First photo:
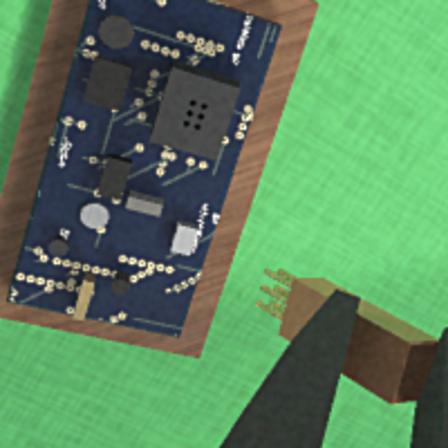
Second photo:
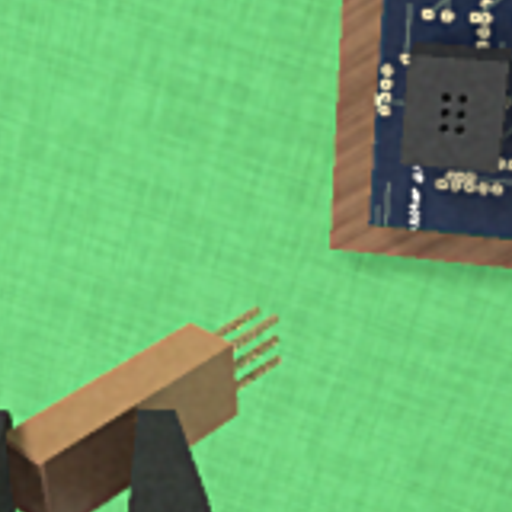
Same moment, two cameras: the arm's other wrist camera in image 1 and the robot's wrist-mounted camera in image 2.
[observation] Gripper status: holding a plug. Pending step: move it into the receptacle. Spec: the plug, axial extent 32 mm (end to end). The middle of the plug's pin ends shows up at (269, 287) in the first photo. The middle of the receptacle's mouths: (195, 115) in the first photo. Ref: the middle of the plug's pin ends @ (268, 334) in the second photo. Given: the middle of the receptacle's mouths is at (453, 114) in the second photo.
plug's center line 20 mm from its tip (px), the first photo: (356, 337)
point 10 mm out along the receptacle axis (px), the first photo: (195, 126)
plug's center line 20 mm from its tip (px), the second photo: (124, 425)
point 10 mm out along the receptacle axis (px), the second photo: (447, 133)
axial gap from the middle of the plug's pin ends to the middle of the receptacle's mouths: 8.54 cm
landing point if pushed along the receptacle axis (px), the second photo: (382, 104)
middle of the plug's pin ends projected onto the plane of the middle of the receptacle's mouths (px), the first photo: (242, 132)
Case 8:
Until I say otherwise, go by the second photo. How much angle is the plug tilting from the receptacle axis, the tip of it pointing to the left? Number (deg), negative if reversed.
-26.4
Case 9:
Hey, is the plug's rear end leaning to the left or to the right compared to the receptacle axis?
left
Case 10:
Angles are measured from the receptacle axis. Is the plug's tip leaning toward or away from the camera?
It's leaning toward the camera.
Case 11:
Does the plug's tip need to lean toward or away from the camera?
It needs to lean away from the camera.
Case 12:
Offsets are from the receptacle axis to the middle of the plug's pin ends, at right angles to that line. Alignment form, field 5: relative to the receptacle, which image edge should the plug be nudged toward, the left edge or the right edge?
Right edge
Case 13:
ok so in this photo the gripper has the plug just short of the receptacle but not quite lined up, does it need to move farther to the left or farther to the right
farther to the right
